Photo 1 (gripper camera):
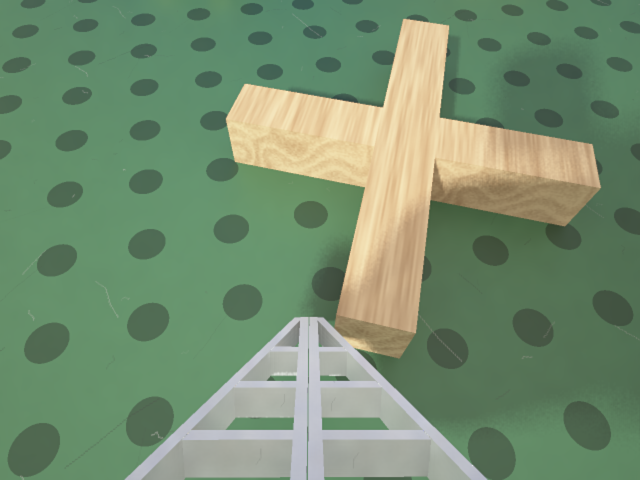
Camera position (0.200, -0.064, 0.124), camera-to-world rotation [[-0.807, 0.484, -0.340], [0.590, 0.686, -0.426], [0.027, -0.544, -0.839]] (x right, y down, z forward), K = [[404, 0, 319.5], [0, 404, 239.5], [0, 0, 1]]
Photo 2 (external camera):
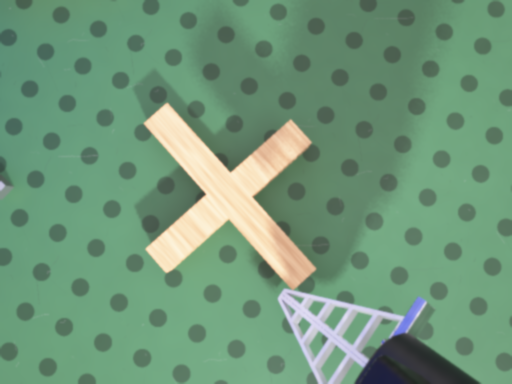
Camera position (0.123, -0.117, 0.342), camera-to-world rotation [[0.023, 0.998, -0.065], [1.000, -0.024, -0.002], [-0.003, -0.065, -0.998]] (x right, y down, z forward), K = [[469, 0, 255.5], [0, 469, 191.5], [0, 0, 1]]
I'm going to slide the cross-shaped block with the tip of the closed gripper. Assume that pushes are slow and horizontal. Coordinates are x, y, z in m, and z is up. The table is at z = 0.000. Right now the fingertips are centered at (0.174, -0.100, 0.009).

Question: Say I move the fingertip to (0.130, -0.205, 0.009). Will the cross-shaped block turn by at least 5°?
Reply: Yes

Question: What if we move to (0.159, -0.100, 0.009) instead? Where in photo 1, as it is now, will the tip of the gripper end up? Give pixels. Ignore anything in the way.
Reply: (348, 300)

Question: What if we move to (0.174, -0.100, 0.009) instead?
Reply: (308, 326)

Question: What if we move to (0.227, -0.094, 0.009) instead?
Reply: (147, 465)

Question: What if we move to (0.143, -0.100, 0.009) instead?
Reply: (387, 273)
